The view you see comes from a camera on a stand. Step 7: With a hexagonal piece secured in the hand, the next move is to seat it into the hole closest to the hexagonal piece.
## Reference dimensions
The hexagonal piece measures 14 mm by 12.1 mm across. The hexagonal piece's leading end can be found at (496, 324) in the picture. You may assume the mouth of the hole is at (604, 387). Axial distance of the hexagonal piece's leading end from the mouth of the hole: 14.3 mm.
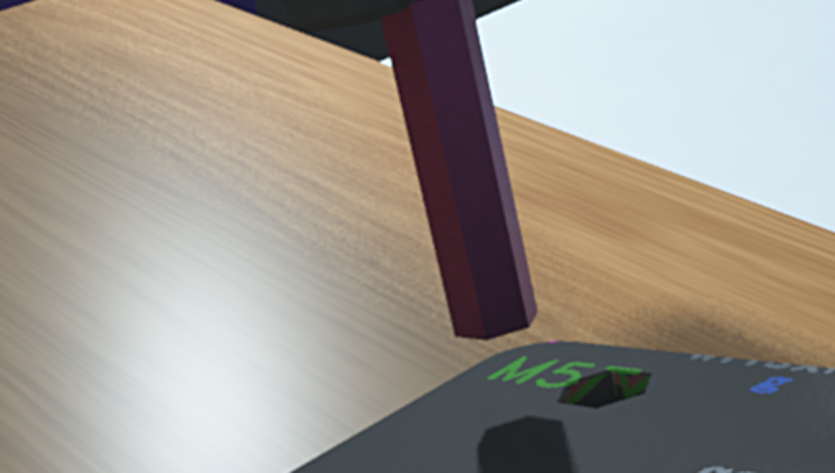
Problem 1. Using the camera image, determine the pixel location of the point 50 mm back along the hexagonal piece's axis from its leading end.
(427, 15)
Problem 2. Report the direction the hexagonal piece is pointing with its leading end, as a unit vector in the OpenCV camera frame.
[0.27, 0.91, 0.31]
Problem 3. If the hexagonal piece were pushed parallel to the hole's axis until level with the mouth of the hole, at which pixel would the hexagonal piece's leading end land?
(515, 404)
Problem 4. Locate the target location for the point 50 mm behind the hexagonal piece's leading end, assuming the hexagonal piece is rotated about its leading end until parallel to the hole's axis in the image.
(424, 16)
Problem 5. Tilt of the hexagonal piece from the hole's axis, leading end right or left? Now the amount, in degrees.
0°
